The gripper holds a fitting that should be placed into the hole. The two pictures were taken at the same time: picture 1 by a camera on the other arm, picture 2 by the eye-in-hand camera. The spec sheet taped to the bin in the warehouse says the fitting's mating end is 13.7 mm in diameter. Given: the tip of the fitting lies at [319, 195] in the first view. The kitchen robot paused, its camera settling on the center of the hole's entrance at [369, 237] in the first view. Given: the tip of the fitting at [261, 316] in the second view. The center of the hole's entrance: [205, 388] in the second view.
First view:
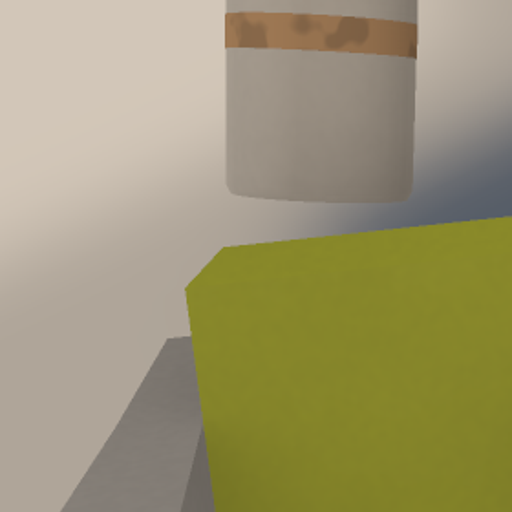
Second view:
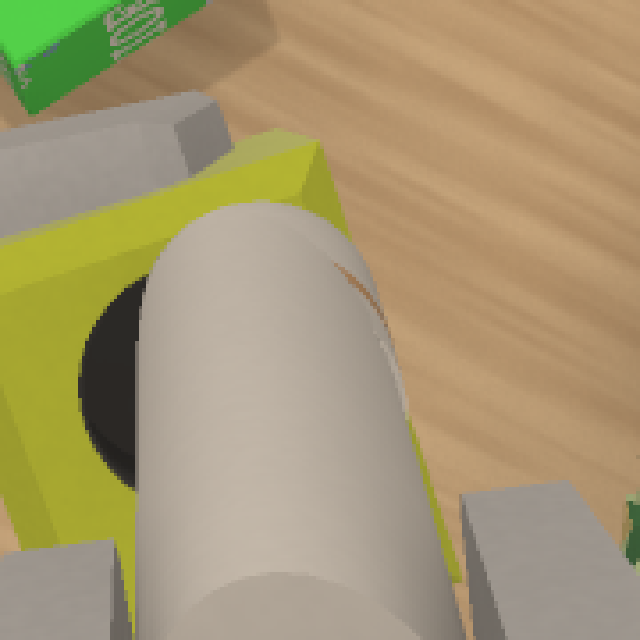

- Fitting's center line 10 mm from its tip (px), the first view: [321, 56]
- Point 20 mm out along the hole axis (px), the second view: [241, 436]
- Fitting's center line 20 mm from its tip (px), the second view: [276, 425]
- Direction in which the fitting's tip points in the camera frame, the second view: [-0.13, -0.42, 0.90]
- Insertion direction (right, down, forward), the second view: [-0.21, -0.25, 0.95]
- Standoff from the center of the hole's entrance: 4 mm
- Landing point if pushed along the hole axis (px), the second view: [254, 309]
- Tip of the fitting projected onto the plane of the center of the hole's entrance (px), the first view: [325, 244]

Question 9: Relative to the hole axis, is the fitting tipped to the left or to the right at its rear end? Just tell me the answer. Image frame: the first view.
Right

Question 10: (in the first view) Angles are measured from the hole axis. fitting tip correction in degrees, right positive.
8.1

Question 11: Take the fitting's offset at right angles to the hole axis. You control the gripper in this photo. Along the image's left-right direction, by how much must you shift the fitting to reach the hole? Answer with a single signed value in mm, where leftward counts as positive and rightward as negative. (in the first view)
-3 mm

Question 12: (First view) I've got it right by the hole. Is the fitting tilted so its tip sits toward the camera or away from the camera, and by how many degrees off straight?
Tip away from the camera, 7.7°

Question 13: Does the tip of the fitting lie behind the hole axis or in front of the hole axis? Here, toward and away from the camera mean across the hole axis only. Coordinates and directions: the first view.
Behind

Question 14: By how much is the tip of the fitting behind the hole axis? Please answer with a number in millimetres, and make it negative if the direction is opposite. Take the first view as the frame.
4
